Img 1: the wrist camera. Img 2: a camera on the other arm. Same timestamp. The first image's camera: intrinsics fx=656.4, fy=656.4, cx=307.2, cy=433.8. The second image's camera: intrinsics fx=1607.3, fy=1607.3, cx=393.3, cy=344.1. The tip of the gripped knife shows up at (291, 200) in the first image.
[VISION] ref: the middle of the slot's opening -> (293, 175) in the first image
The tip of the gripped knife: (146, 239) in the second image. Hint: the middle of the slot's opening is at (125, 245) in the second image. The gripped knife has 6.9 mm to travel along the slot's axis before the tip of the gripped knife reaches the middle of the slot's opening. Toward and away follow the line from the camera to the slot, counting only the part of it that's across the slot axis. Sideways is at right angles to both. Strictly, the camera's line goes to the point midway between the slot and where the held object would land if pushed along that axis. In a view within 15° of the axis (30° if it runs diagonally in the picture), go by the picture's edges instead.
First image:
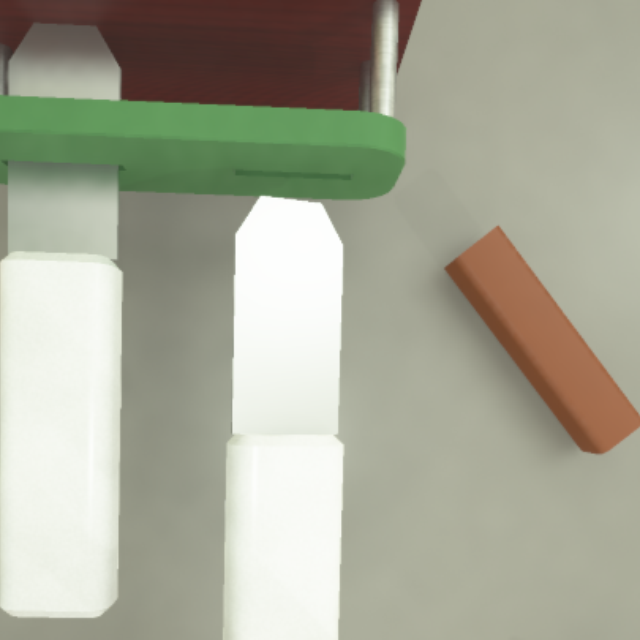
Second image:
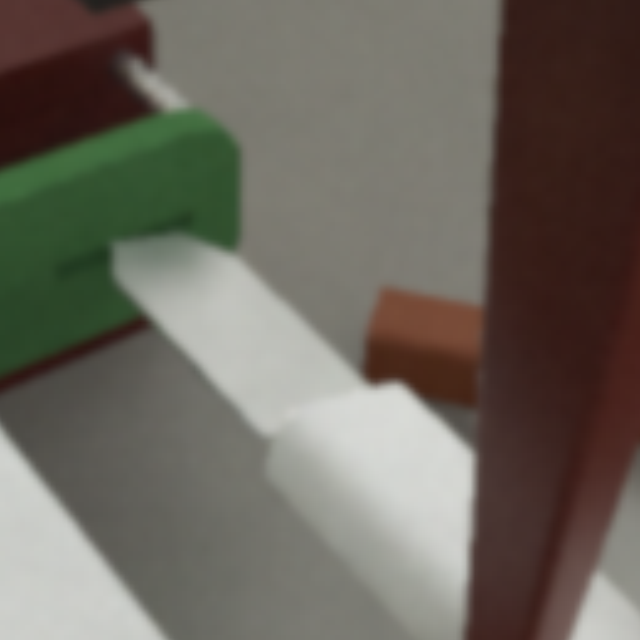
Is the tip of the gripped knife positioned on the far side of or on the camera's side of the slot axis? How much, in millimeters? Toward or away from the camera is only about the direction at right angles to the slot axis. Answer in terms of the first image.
camera's side, 6.3 mm
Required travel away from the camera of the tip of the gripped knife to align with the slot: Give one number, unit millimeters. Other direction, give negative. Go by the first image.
6.3
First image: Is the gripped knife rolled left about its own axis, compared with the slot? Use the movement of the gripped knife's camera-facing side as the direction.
no
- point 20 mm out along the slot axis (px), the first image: (290, 272)
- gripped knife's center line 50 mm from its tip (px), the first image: (285, 451)
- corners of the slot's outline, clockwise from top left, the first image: (233, 169), (353, 174), (351, 180), (234, 175)
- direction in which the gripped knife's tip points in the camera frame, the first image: [0.03, -1.00, -0.06]
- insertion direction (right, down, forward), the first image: [0.03, -1.00, -0.06]
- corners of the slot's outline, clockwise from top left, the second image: (54, 265), (192, 210), (193, 226), (56, 282)
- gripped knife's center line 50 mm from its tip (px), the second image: (345, 440)
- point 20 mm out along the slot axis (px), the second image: (195, 318)
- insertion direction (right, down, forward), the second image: [-0.61, -0.58, 0.54]
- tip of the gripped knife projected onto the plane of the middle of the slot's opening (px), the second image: (122, 214)
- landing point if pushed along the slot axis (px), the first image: (292, 164)
